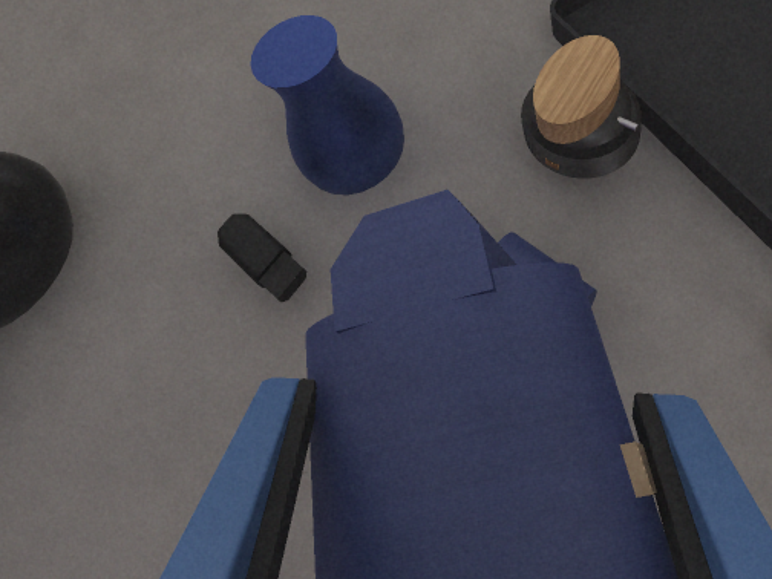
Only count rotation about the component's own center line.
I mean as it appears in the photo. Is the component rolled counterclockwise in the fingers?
Yes
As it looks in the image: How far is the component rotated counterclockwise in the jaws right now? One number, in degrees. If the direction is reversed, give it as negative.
18
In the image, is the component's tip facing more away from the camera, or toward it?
Away
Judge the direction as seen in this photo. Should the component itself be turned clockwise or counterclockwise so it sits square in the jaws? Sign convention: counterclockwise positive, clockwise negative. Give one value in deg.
-18
